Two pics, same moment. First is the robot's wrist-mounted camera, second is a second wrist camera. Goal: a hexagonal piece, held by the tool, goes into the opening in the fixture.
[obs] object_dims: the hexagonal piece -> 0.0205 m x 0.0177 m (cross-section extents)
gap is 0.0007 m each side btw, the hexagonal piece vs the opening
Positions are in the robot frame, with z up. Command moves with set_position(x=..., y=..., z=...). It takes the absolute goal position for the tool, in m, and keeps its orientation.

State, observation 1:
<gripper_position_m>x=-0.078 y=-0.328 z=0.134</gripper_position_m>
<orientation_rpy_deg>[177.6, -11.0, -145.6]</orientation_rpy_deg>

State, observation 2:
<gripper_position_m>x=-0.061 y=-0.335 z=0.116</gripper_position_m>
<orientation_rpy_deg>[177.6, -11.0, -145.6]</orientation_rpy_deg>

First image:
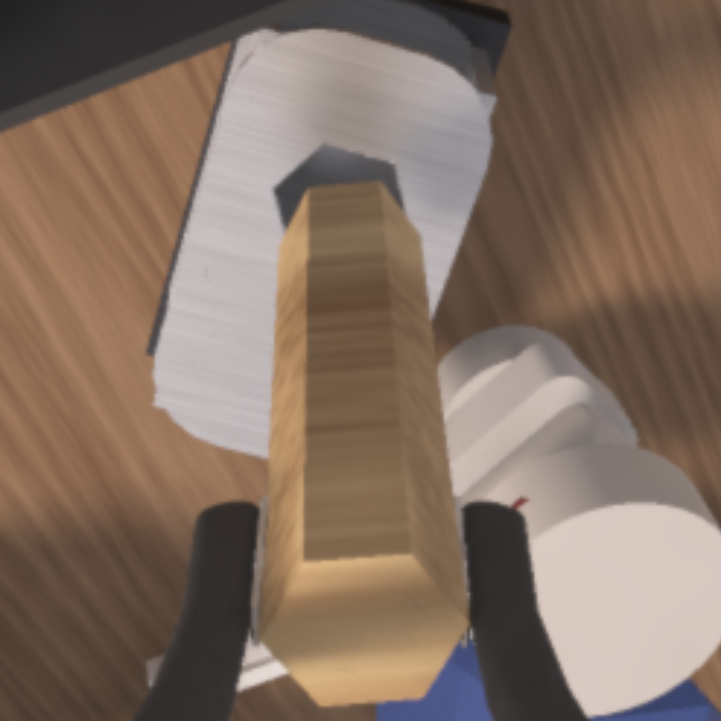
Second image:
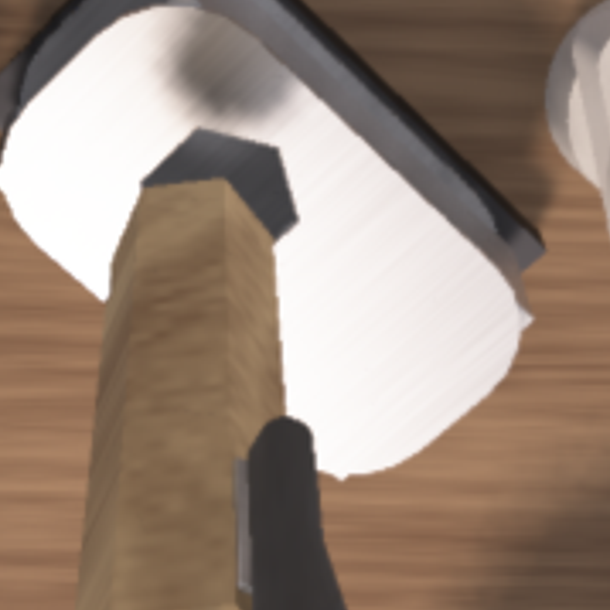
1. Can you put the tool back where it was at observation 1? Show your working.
Now at x=-0.061 y=-0.335 z=0.116
Move by x=-0.017 y=0.007 z=0.018
x: -0.061 - 0.017 = -0.078
y: -0.335 + 0.007 = -0.328
z: 0.116 + 0.018 = 0.134
Answer: set_position(x=-0.078, y=-0.328, z=0.134)
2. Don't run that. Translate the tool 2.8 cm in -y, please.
set_position(x=-0.061, y=-0.363, z=0.116)
